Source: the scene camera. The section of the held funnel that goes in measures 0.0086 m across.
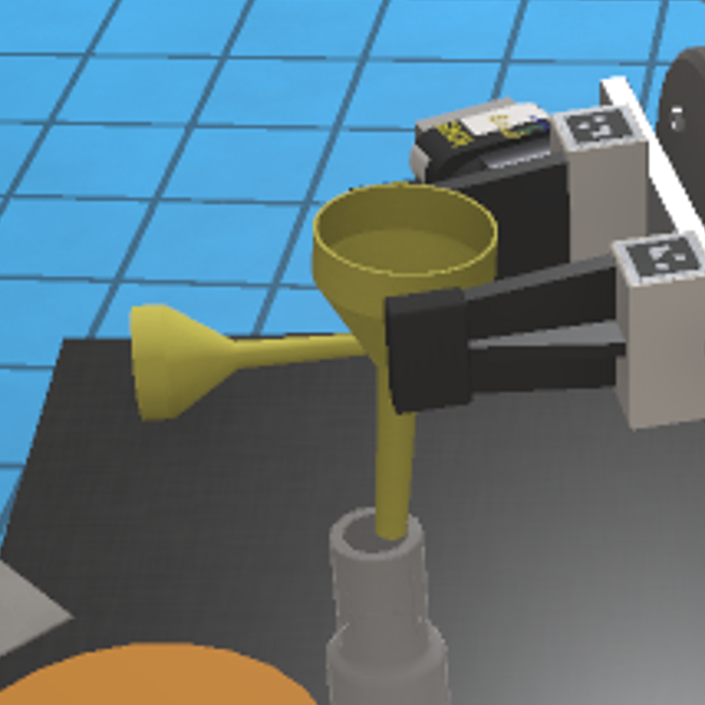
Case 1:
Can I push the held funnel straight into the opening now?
No. Swing the held funnel's upper end 6° left, pivoting on its leading end. Shift the held funnel 3.3 mm left and 15.4 mm away from the camera. Then push it straight in.
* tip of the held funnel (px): (390, 530)
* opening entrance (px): (375, 533)
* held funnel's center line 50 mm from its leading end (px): (400, 329)
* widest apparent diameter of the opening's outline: 66 px
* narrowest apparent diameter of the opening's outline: 39 px
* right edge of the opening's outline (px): (409, 530)
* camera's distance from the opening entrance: 58.4 cm
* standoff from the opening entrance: 11.7 mm
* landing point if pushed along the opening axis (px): (394, 573)
